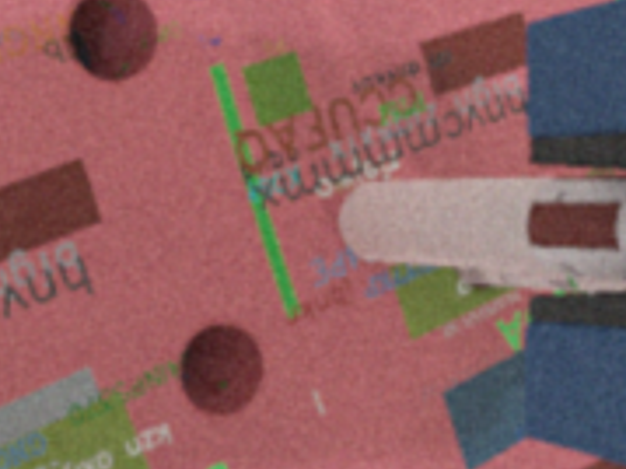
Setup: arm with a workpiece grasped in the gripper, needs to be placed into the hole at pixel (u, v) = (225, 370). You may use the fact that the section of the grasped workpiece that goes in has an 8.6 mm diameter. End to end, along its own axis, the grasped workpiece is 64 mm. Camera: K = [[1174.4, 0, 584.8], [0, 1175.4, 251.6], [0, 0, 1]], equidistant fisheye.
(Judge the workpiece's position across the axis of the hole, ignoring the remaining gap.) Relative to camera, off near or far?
Far
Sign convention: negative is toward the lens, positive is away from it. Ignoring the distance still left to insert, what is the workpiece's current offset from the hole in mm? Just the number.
15.2
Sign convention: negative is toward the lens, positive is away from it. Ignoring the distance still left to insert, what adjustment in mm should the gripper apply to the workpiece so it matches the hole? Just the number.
-15.2
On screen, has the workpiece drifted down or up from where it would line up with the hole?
Up
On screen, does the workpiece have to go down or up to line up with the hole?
Down
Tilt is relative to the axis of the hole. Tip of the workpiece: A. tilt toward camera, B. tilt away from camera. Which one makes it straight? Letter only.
B
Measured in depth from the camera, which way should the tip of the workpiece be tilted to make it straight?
Away from the camera
